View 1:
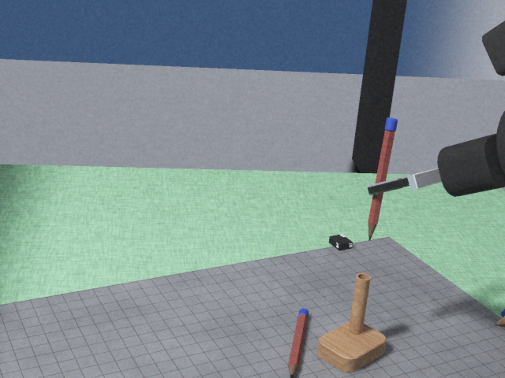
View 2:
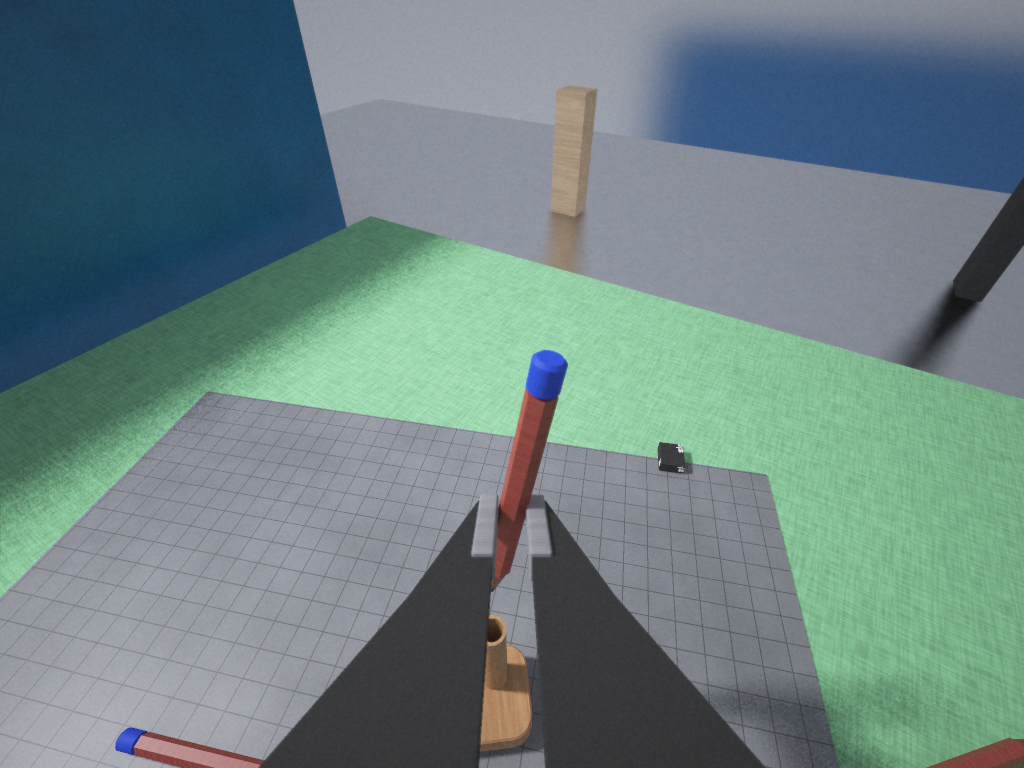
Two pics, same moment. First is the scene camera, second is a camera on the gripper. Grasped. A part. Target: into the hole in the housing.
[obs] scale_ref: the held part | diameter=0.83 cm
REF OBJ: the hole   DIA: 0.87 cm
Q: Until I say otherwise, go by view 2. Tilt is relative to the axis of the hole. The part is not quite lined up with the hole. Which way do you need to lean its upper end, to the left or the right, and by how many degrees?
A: To the left, 10°
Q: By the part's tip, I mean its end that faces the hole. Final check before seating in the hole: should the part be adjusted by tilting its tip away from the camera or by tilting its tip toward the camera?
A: It should be adjusted by tilting its tip 4° away from the camera.
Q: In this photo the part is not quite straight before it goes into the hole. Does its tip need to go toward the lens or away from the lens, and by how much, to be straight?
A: Away from the lens, 4°
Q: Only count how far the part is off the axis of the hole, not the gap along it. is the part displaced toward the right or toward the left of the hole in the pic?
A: toward the right
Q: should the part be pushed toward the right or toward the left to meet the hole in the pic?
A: toward the left
